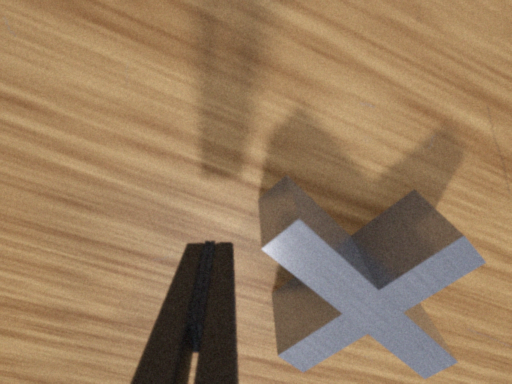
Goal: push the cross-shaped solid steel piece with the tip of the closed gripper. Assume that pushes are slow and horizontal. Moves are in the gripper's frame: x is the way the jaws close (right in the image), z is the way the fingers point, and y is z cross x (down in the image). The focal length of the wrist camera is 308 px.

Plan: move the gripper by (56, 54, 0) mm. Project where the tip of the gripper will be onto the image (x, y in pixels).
(347, 347)

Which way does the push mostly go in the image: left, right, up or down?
right

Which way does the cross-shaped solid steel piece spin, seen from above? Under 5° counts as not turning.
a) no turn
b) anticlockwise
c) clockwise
b
